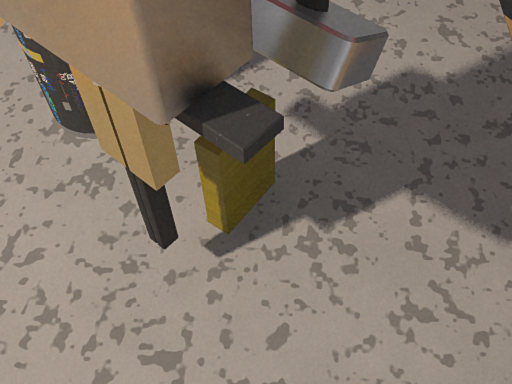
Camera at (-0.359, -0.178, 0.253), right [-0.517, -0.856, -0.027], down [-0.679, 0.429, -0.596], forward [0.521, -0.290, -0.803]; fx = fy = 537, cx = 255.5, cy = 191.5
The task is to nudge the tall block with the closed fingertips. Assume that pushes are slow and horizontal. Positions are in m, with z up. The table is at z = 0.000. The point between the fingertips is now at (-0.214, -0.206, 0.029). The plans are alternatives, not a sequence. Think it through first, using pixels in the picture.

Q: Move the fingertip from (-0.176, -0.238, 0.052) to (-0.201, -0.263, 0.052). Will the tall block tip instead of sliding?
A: Center of mass: (239, 164)
Path: (182, 132) to (247, 143)
The push is 0.052 m up, and the edge of the base is 0.008 m past the center of mass.
Tipping takes table friction over about 0.2, and most tables have more.
Answer: Yes.

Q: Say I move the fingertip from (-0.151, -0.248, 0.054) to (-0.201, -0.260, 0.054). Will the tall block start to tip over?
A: Center of mass: (239, 164)
Path: (177, 93) to (244, 143)
The push is 0.054 m up, and the edge of the base is 0.008 m past the center of mass.
Tipping takes table friction over about 0.1, and most tables have more.
Answer: Yes.
